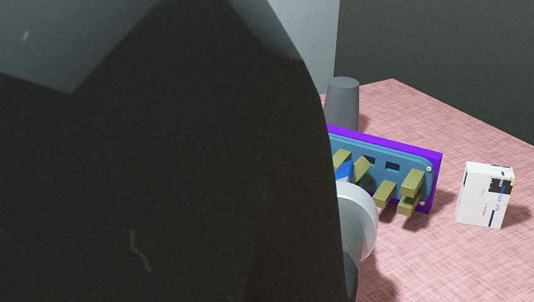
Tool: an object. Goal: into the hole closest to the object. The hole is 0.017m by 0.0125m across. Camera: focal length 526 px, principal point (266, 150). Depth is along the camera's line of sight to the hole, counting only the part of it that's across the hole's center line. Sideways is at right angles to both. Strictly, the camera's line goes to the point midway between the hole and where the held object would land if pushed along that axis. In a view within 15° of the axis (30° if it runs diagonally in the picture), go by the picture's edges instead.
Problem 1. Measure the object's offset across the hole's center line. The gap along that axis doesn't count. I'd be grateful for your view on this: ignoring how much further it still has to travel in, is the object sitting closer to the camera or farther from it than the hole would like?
closer

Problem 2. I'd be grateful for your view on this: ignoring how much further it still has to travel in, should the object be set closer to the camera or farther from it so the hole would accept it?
farther

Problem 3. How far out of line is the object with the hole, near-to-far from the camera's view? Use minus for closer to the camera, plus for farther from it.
-4.2 mm

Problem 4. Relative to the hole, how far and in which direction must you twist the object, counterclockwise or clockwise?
Twist it 37° counterclockwise.

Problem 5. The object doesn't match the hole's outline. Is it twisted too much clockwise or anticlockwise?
clockwise

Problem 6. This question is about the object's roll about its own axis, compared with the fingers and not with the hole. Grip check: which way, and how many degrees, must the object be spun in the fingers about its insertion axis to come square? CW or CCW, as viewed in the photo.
CW 23°

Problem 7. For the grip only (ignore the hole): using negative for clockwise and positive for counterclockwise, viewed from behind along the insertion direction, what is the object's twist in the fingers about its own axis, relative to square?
23°

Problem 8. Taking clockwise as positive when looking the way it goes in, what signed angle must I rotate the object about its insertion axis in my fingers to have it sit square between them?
23°
